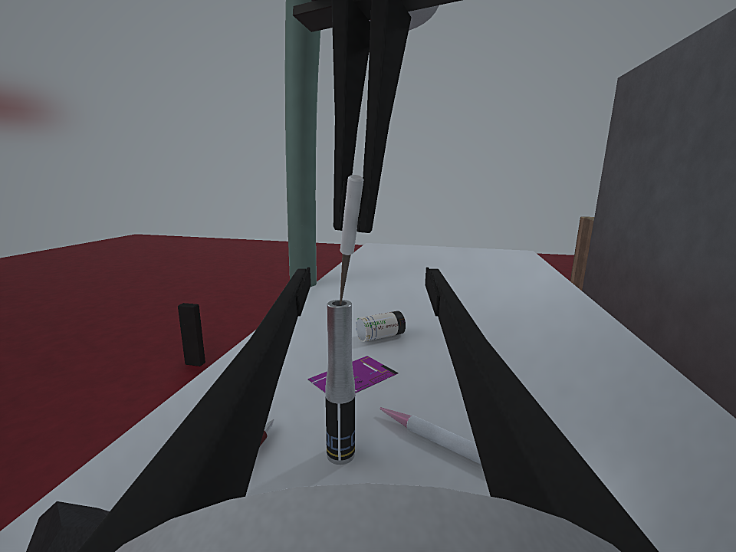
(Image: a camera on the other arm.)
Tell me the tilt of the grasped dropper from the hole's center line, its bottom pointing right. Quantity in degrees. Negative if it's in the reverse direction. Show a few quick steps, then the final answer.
Bottom at (340, 304)
50 mm back along its center line: (348, 240)
If it were straight, that would be at (339, 231)
The difference has a component of 7.9 px right
At about 1.6 px/mm, that's 7.9 / 1.6 = 4.9 mm
Its back end leans asin(4.9 / 50) = 6° that way, so its bottom points left
Answer: -6
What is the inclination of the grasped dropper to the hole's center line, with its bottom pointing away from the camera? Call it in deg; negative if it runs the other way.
+20
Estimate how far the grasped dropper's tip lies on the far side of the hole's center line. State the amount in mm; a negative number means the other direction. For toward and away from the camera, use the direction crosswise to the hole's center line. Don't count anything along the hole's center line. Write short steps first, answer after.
Bottom at (340, 304), hole at (339, 303)
Gap along the axis ≈ 2.5 mm
Pushed straight in, it lands at (340, 307)
Its miss has a component of 4.5 px closer to the camera
Scale that way ≈ 0.48 px/mm
Offset = 4.5 / 0.48 = 9.4 mm
Answer: -9.4
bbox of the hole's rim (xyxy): [331, 300, 347, 305]
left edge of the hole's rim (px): (331, 303)
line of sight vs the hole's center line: 71°
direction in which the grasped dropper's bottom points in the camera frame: [-0.14, 0.81, 0.56]
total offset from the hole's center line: 9.5 mm
